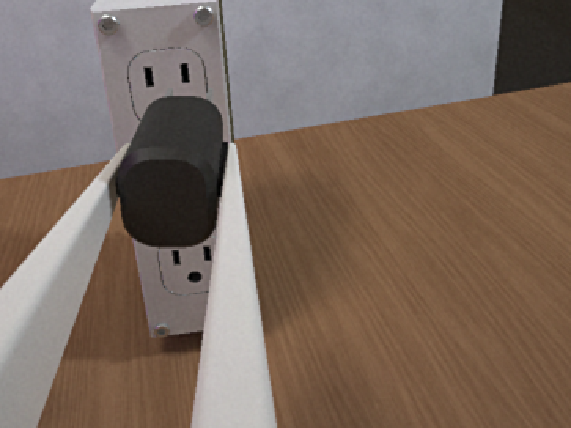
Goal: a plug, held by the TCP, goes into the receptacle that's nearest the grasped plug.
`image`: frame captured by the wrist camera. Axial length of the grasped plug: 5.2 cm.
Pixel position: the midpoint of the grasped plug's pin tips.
(191, 111)
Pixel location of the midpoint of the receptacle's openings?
(168, 88)
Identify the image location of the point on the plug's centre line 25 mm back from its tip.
(181, 148)
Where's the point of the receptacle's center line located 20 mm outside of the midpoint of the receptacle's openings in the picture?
(166, 111)
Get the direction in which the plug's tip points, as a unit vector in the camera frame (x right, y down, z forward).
[0.00, -0.37, 0.93]
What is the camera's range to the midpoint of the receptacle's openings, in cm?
19.6 cm
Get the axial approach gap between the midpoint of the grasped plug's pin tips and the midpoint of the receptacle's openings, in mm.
21.3
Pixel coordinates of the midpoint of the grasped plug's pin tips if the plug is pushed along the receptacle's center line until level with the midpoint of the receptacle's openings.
(191, 86)
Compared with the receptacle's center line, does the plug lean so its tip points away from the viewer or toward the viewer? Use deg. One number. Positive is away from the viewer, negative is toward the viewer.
-0.7
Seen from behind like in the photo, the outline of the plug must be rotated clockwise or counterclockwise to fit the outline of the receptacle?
counterclockwise
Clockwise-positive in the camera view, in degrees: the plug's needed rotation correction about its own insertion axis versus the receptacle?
-3.8°
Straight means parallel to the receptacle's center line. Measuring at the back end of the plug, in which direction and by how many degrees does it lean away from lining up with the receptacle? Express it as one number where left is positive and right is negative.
+6.4°
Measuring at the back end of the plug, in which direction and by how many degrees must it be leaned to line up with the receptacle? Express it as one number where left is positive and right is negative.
-6.4°
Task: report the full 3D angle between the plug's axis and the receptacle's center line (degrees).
6.5
